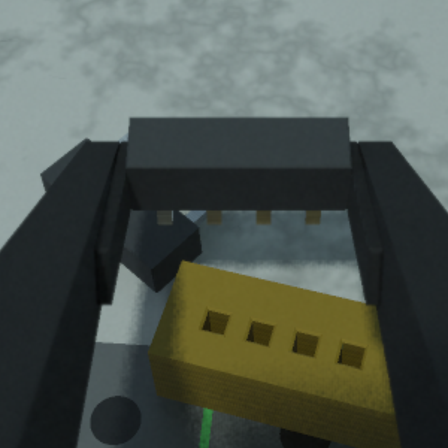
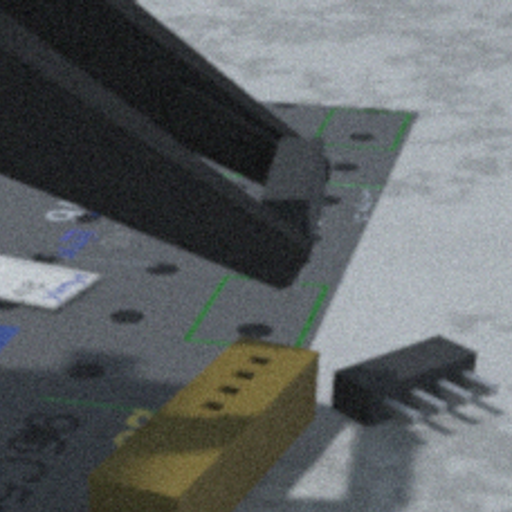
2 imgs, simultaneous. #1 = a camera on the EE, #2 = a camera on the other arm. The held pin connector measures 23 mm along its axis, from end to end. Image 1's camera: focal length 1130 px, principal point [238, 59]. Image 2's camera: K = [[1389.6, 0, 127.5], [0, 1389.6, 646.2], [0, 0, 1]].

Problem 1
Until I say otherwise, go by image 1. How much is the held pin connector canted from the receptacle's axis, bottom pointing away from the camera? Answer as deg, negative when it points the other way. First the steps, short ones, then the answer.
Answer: Bottom at [238, 218]
20 mm back along its center line: [238, 150]
If it were straight, that would be at [233, 143]
The difference has a component of 7.3 px closer to the camera
At about 5.29 px/mm, that's 7.3 / 5.29 = 1.4 mm
Its rear end leans asin(1.4 / 20) = 4° that way, so its bottom points farther from the camera
Answer: +4
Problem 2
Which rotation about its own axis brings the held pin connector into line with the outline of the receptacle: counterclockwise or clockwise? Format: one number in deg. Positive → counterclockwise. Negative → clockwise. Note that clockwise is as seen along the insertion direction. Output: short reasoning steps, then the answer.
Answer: Across its bottom, its midline runs from [158, 218] to [319, 218]
Matched to the receptacle, that would run from [162, 198] to [317, 238]
So it's rolled about 16° counterclockwise
Answer: -16
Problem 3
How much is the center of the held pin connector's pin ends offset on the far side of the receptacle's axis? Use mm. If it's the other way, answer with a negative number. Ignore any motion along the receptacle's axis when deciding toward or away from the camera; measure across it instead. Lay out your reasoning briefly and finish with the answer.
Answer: Image 1: bottom at [238, 218], receptacle at [282, 337]
Image 2: bottom at [295, 276], receptacle at [237, 381]
Let g be the gap along the axis, d the offset away from image 1's camera, and s the offset to the right in image 1
s ≈ -6.2 mm
In image 1 it looks 19.1 mm out along the axis: 0.47 g + 0.88 d + 0.03 s = 19.1
In image 2 it looks 21.1 mm out along the axis: 0.9 g - 0.04 d - 0.43 s = 21.1
Solving: g = 21.0 mm, d = 10.7 mm
Answer: +10.7
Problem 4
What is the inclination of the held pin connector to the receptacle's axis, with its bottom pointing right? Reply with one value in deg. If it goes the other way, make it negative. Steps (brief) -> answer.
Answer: Bottom at [238, 218]
20 mm back along its center line: [238, 150]
If it were straight, that would be at [233, 143]
The difference has a component of 5.4 px right
At about 6.66 px/mm, that's 5.4 / 6.66 = 0.8 mm
Its rear end leans asin(0.8 / 20) = 2° that way, so its bottom points left
Answer: -2
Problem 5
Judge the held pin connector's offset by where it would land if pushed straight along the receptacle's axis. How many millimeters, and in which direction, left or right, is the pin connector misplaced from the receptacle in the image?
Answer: 6.2 mm, left
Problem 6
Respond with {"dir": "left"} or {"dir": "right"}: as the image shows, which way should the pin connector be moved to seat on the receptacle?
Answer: {"dir": "right"}
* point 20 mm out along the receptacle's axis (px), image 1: [280, 275]
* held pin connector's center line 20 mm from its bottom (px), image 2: [294, 179]
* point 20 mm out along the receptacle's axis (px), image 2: [240, 290]
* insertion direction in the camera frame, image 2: [0.02, 0.81, 0.59]
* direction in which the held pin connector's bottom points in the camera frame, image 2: [0.09, 0.79, 0.61]
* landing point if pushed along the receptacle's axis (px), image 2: [290, 371]
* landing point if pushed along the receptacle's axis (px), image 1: [243, 284]
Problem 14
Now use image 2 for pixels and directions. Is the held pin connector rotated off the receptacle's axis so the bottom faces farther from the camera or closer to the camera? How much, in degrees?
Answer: farther, 2°
